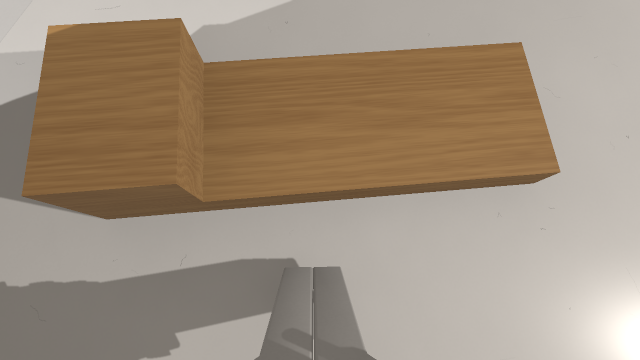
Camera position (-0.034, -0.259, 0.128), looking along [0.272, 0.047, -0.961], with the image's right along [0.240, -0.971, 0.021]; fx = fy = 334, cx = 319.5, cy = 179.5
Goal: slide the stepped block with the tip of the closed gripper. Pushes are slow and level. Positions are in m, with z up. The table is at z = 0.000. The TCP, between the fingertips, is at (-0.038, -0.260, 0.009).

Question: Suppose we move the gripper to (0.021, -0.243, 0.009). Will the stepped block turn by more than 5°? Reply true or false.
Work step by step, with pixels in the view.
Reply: The push goes from (312, 287) to (309, 123).
In the view, it goes mostly up.
The center of mass is at (274, 125). Projected to the push's height, it's at (276, 130).
The push's line passes right of the center of mass.
Pushing up, right of the center of mass, turns it counterclockwise.
Answer: true

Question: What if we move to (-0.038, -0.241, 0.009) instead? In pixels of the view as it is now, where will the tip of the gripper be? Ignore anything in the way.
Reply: (258, 273)

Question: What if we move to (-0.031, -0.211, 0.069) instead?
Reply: (55, 193)
